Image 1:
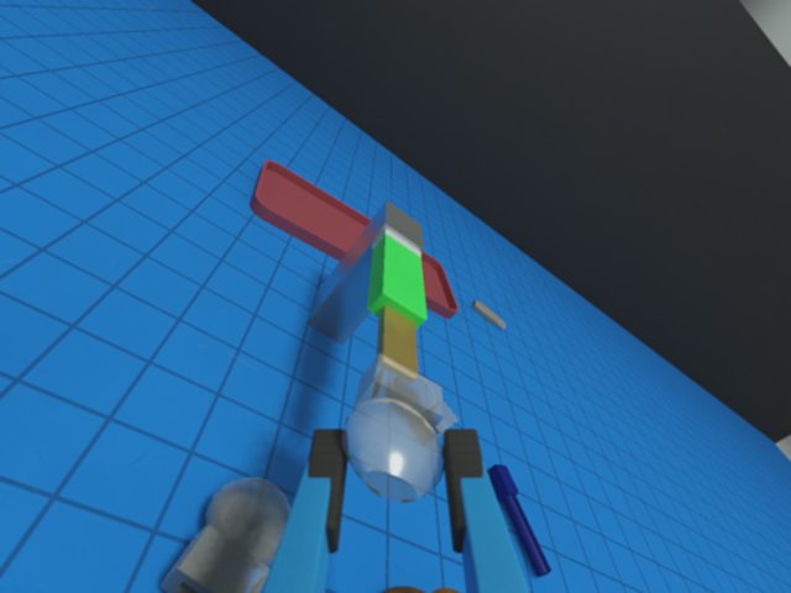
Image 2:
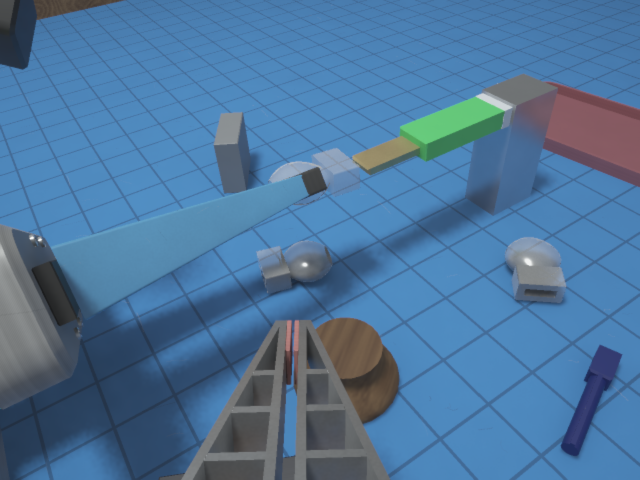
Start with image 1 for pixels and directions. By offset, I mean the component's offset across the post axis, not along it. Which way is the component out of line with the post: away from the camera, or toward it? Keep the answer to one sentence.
It is out of line toward the camera.

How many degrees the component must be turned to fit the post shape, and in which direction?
6° clockwise

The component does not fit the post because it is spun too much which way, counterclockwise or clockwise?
counterclockwise

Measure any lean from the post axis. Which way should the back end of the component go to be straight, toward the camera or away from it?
Away from the camera, by 5°.

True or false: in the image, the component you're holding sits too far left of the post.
False

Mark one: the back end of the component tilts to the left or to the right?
left

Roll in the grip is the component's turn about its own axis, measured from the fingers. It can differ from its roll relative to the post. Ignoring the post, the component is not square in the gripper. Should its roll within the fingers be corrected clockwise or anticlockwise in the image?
Anticlockwise
